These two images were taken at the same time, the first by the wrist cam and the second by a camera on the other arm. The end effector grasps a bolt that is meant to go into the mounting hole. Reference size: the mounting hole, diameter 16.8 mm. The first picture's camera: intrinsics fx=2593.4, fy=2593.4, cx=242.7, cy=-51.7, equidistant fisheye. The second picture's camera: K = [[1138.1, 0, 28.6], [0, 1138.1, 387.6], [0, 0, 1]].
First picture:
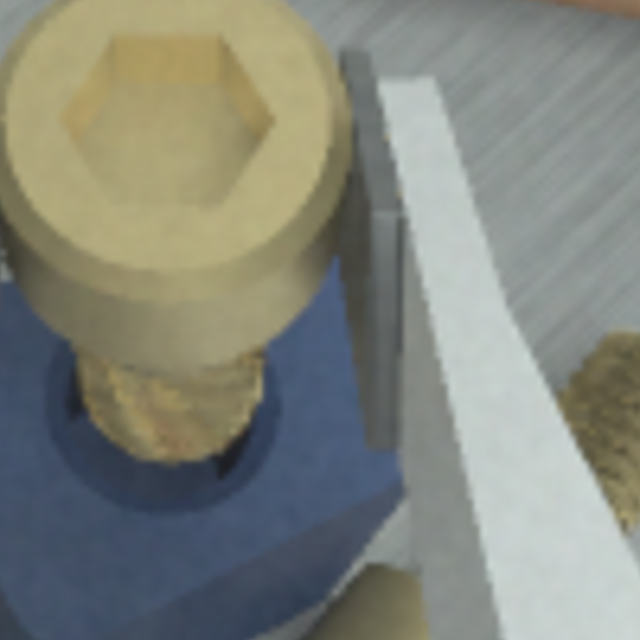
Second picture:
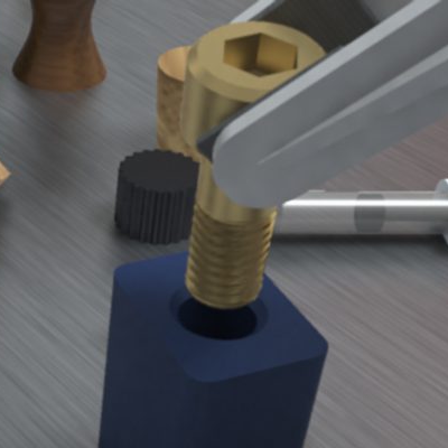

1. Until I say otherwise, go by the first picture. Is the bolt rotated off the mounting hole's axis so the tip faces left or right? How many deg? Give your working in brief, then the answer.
Tip at (171, 378)
50 mm back along its center line: (167, 140)
If it were straight, that would be at (258, 152)
The difference has a component of 88.6 px left
At about 14.84 px/mm, that's 88.6 / 14.84 = 6.0 mm
Its top leans asin(6.0 / 50) = 7° that way, so its tip points right
Answer: Right, 7 degrees
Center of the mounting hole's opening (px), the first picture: (163, 400)
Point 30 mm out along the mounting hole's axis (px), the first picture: (207, 284)
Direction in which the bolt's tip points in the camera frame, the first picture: [-0.02, 0.47, 0.88]
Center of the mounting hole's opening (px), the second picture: (218, 309)
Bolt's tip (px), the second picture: (222, 284)
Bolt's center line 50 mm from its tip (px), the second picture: (257, 72)
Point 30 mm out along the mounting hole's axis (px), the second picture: (239, 185)
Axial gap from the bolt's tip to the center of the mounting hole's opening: 6.4 mm
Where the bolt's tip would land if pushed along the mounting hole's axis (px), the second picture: (218, 309)
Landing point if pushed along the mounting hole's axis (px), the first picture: (163, 400)
